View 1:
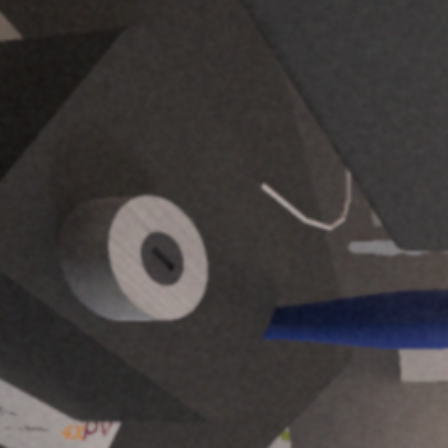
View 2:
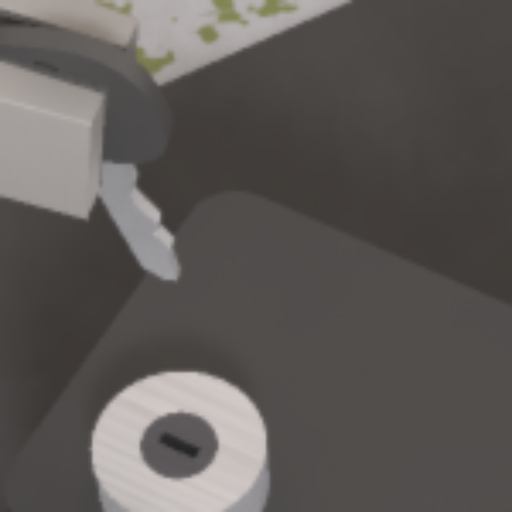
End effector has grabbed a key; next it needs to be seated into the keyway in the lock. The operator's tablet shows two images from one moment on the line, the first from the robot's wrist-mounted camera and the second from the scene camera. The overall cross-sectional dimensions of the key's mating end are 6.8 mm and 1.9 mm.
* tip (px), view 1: (351, 246)
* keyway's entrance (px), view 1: (163, 259)
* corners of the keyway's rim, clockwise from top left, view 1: (154, 245), (175, 265), (171, 272), (150, 252)
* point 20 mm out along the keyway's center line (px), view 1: (239, 255)
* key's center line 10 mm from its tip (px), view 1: (387, 245)
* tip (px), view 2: (172, 274)
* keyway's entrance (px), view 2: (179, 445)
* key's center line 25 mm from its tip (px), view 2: (117, 179)
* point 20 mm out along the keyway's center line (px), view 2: (169, 380)
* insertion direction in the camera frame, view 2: [-0.04, 0.49, 0.87]
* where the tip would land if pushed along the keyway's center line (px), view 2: (194, 436)
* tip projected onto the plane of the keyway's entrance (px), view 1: (171, 254)
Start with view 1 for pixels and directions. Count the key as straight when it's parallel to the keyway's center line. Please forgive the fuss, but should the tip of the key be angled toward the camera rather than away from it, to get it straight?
Yes
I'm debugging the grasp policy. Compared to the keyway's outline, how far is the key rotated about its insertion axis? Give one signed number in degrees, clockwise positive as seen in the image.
-12.9°
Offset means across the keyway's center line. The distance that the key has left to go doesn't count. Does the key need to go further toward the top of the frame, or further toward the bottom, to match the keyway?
Further toward the bottom
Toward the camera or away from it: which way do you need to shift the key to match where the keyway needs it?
Toward
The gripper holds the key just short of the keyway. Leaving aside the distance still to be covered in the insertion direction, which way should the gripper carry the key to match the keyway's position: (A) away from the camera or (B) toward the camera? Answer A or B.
B
